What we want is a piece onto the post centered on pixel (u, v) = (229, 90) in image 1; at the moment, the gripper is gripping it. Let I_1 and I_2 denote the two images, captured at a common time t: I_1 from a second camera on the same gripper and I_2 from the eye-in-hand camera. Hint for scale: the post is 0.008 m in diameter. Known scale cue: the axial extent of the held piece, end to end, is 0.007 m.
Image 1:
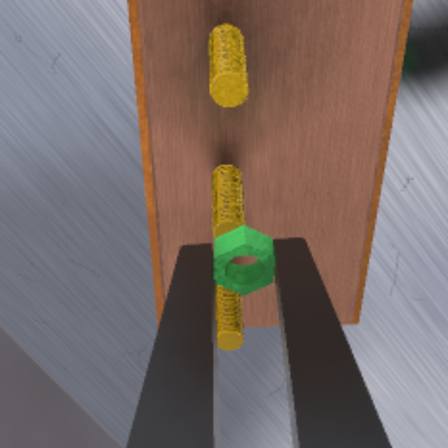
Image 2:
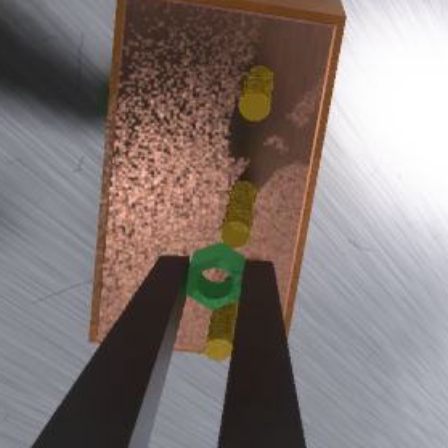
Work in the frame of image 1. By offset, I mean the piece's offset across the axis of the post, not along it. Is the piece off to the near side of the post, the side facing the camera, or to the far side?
far
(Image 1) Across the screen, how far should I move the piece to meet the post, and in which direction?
0.7 mm to the left
